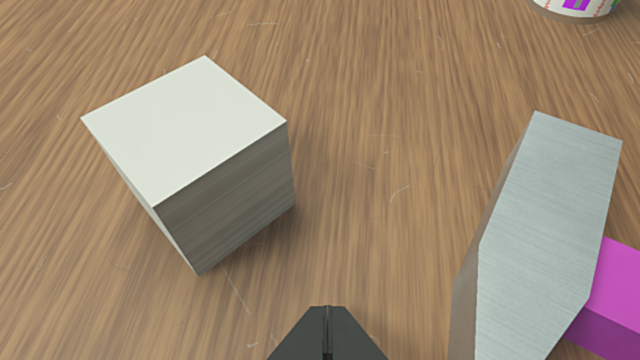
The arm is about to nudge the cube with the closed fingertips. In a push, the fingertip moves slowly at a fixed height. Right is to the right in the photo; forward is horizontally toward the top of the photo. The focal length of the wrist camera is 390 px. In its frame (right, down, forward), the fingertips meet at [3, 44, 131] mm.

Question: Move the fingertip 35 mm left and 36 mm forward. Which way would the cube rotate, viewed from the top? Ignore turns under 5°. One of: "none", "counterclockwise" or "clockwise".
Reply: none

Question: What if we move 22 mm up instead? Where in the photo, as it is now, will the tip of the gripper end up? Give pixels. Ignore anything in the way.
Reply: [327, 287]

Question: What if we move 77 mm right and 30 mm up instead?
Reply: [611, 274]
